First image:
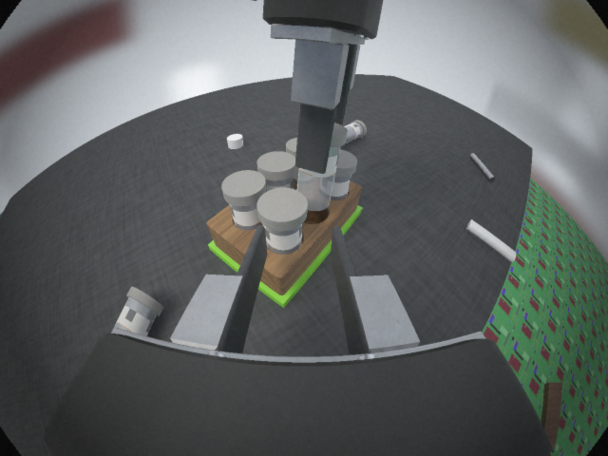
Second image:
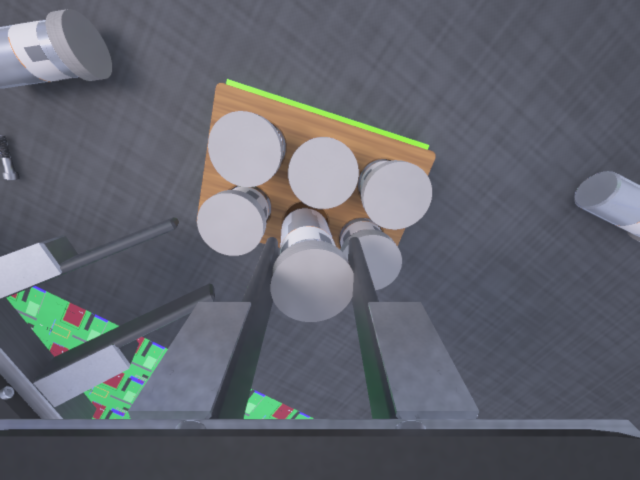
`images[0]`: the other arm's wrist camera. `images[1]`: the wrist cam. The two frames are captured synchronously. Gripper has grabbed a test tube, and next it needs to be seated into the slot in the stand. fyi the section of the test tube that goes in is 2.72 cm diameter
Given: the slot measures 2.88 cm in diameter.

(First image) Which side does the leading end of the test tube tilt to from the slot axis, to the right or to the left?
Left

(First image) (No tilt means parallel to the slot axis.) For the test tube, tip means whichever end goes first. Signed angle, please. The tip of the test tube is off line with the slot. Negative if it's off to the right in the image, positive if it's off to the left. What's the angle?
3°

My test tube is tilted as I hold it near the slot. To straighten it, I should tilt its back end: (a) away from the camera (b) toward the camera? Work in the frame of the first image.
b

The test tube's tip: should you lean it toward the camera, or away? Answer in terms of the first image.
away

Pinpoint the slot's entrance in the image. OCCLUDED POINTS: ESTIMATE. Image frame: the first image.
(311, 211)

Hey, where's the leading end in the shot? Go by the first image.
(312, 201)

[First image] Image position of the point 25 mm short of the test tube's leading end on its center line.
(316, 174)

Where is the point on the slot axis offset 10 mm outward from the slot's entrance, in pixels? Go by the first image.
(312, 202)

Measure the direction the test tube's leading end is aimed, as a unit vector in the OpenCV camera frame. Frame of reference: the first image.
[-0.09, 0.72, 0.68]

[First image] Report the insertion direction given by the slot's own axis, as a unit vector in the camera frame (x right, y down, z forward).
[-0.04, 0.66, 0.75]

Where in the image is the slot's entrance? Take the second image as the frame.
(305, 224)

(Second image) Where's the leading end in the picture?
(304, 230)

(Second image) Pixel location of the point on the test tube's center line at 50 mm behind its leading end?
(310, 271)

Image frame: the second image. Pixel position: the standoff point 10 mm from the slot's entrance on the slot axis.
(304, 229)

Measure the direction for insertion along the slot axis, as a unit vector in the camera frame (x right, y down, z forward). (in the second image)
[0.00, -0.36, 0.93]

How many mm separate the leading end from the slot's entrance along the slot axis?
10.9 mm

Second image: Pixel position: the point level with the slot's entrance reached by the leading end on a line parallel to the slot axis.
(305, 224)

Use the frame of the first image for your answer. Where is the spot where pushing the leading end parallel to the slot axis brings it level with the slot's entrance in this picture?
(311, 211)

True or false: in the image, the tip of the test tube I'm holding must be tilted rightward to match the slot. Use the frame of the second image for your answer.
True
